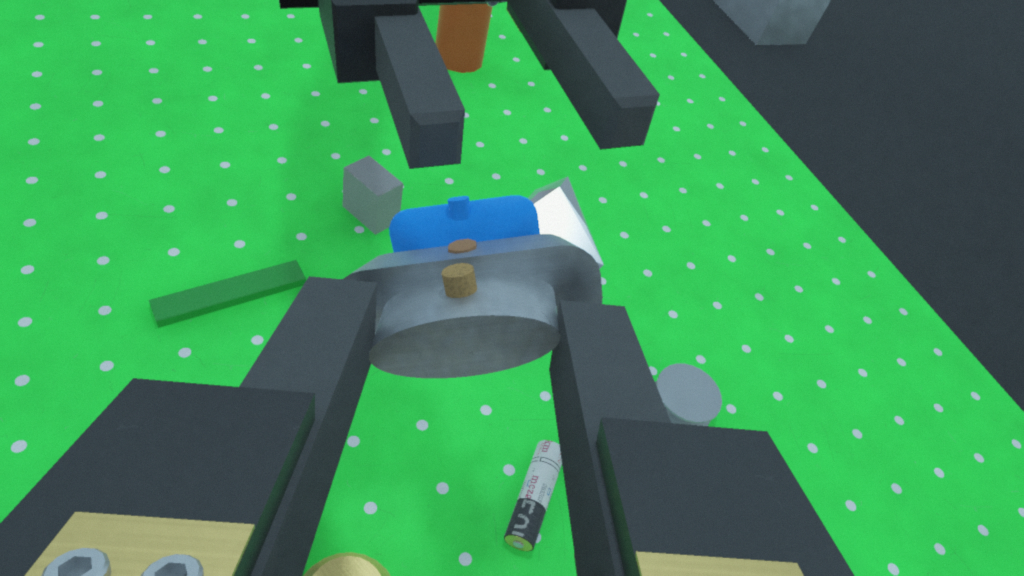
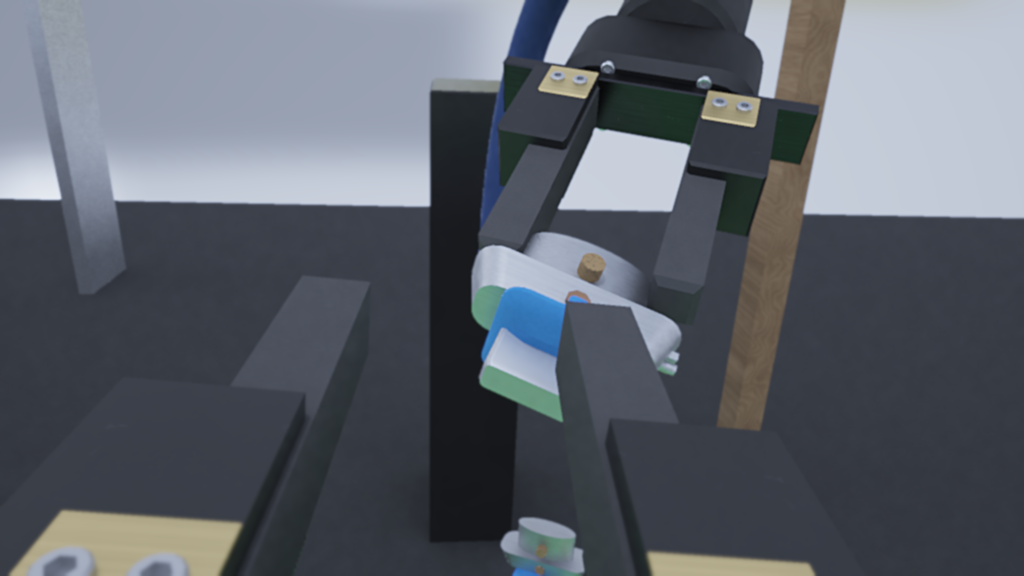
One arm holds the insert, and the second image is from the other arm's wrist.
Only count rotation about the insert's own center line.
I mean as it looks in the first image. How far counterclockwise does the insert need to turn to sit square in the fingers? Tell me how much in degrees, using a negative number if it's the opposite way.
-14.2
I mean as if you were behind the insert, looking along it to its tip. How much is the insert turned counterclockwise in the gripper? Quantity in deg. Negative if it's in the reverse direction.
14.2
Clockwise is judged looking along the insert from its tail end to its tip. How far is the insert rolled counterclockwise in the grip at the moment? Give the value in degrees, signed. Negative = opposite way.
14.2
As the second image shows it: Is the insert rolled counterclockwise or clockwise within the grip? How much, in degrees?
14.2° clockwise
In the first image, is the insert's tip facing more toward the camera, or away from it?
Away
